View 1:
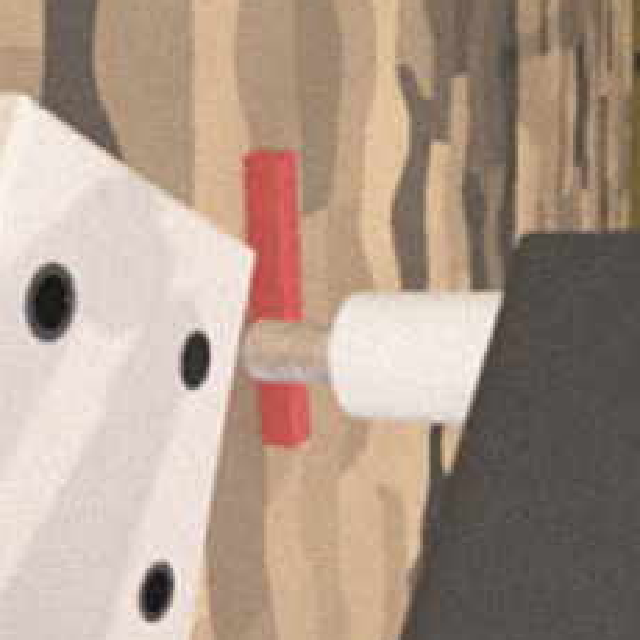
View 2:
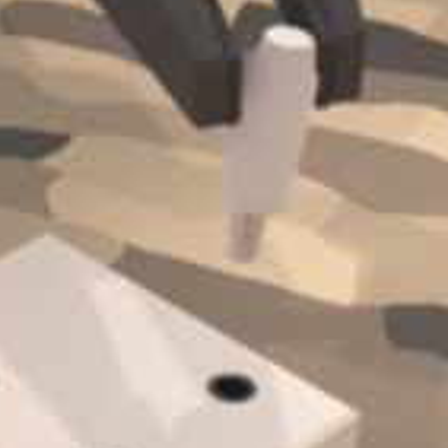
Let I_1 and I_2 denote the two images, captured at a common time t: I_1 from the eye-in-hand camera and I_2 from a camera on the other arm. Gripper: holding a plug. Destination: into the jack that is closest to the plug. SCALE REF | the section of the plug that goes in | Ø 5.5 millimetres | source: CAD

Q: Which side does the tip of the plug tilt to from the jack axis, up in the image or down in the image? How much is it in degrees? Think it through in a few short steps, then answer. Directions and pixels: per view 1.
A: Tip at [254, 349]
20 mm back along its center line: [459, 358]
If it were straight, that would be at [466, 376]
The difference has a component of 16.8 px up in the image
At about 11.95 px/mm, that's 16.8 / 11.95 = 1.4 mm
Its back end leans asin(1.4 / 20) = 4° that way, so its tip points down in the image
So: 4° down
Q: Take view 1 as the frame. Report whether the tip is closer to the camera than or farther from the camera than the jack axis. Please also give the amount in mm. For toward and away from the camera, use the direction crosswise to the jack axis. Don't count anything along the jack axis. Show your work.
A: View 1: tip at [254, 349], jack at [50, 302]
View 2: tip at [239, 257], jack at [232, 388]
Let g be the gap along the axis, d the offset away from view 1's camera, and s the offset downward in view 1
s ≈ 1.2 mm
In view 1 it looks 18.7 mm out along the axis: 0.77 g + 0.64 d = 18.7
In view 2 it looks 20.6 mm out along the axis: 0.8 g - 0.52 d + 0.31 s = 20.6
Solving: g = 24.8 mm, d = -0.7 mm
So: 0.7 mm closer
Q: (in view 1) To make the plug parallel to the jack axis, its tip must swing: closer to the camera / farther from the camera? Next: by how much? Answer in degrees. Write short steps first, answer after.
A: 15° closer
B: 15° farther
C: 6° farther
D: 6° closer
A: If it were straight, the plug would be seen about 62° from end-on
It's seen about 56° from end-on
Its back end leans 62 - 56 = 6° closer to the camera, so its tip points farther from the camera
So: D
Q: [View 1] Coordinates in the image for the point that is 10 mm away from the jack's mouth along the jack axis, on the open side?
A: [127, 316]
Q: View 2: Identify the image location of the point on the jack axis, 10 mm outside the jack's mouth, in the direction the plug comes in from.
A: [236, 339]
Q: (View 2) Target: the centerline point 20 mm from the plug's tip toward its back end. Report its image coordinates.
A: [265, 145]
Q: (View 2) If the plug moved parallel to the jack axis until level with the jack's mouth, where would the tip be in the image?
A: [228, 383]
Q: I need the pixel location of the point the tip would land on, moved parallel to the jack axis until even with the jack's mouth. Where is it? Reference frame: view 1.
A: [45, 313]
